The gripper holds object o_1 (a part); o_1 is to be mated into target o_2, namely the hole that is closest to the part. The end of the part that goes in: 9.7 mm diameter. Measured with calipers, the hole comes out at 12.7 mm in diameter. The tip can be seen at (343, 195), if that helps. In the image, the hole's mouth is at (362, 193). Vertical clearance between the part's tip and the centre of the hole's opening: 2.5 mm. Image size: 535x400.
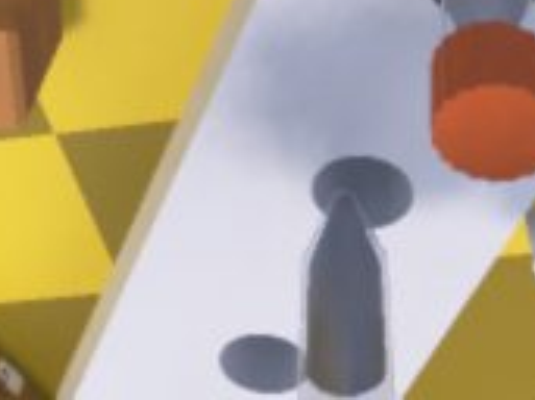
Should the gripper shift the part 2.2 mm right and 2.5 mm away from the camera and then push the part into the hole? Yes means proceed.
No. Tilt the part's tail end 5° left, pivoting on its tip. Then make that move, and guide it straight in.
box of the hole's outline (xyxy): [311, 155, 413, 229]
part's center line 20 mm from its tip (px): (346, 366)
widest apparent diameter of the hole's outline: 103 px
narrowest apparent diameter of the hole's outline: 73 px
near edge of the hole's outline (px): (365, 156)
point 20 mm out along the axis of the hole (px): (352, 359)
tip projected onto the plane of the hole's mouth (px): (345, 176)
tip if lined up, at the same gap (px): (361, 211)
